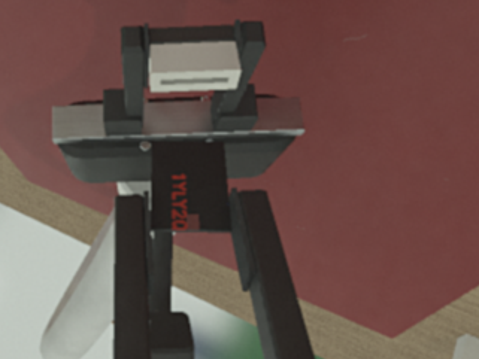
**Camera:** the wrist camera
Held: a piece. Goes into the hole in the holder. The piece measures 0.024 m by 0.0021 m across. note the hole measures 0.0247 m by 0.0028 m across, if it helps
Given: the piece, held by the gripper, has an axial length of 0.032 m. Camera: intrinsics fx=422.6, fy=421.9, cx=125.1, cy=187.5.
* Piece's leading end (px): (187, 142)
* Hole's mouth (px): (194, 81)
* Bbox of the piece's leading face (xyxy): [151, 140, 224, 144]
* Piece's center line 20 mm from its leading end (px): (189, 195)
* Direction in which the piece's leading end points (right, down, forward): [0.04, -0.88, 0.48]
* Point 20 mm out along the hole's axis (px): (200, 125)
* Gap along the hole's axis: 27 mm
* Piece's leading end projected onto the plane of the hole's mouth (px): (181, 80)
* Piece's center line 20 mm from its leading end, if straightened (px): (192, 196)
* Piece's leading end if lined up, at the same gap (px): (202, 143)
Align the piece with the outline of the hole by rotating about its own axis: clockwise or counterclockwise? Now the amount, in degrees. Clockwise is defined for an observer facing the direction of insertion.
0°
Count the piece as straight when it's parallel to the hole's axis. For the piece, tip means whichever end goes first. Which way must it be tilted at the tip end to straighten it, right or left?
left
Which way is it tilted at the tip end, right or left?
right
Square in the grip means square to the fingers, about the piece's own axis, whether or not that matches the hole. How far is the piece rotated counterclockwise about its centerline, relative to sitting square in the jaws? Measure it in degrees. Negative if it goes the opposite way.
0
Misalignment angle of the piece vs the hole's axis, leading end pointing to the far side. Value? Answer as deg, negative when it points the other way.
2
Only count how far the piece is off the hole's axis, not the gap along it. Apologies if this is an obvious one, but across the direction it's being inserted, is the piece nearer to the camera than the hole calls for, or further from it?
nearer
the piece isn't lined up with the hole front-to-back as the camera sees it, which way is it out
forward, toward the camera
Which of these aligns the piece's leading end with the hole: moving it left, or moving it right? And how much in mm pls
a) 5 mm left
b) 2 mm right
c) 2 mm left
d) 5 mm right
d
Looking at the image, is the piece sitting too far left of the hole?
Yes
